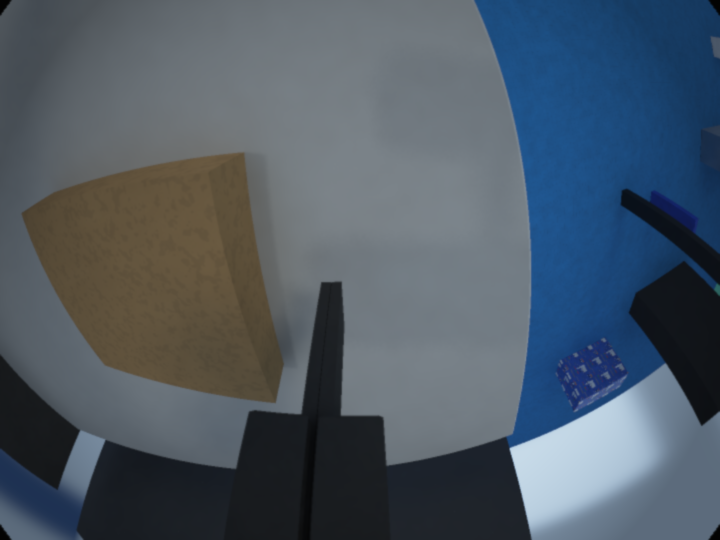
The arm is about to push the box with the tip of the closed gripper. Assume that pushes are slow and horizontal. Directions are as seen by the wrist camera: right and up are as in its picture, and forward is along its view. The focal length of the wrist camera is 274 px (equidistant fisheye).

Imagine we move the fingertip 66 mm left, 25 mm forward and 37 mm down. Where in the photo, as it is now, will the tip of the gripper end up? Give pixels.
(220, 362)

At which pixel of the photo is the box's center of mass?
(138, 296)

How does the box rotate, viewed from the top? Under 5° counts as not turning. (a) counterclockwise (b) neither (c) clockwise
c
